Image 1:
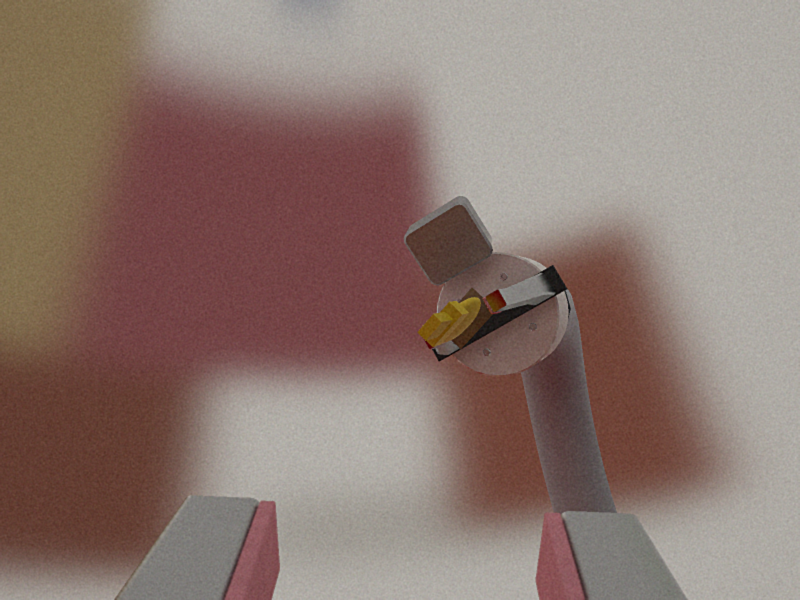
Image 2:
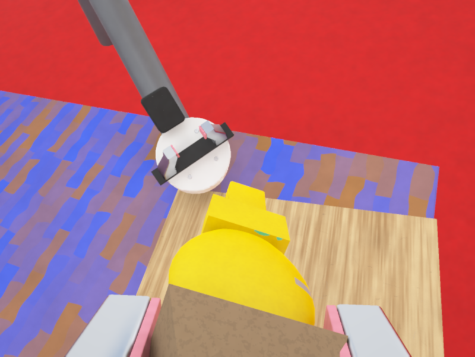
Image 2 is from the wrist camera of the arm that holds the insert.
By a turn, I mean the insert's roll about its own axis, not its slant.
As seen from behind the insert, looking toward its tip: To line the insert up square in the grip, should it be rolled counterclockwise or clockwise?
counterclockwise
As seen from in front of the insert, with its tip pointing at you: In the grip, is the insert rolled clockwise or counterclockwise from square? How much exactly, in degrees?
counterclockwise, 17 degrees
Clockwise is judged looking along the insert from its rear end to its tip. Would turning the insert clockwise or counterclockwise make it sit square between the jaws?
counterclockwise
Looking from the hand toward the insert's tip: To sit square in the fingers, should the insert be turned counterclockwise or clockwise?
counterclockwise
